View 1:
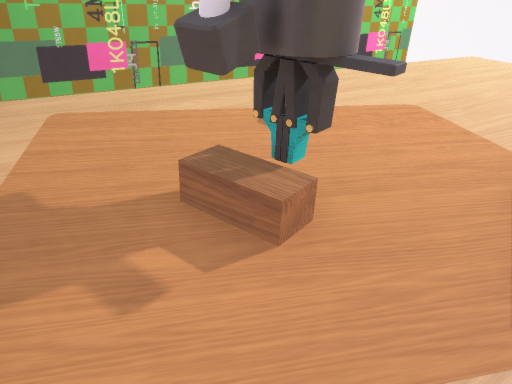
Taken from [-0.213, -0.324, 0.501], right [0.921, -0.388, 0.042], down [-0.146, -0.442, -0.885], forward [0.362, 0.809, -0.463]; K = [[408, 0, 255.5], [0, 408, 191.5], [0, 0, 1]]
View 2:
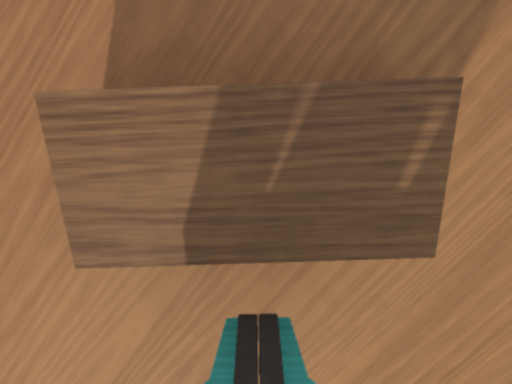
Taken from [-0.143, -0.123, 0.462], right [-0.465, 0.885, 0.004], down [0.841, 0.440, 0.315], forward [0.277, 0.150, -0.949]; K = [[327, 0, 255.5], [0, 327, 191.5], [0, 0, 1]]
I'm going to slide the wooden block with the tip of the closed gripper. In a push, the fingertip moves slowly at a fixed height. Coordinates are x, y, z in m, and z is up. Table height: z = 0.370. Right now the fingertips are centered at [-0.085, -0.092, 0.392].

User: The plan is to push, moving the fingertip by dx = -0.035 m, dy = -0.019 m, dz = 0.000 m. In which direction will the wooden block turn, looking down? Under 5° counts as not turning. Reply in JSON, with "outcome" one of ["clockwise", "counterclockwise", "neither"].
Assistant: {"outcome": "neither"}

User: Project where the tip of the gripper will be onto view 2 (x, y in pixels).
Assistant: [255, 203]

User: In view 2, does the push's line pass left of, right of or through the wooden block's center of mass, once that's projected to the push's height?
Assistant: Through it

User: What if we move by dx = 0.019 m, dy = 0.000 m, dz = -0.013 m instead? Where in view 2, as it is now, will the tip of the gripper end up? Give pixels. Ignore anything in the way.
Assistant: [231, 353]

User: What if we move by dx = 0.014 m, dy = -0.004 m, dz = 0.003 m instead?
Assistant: [222, 382]

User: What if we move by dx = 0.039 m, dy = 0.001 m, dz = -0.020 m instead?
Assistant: [208, 379]
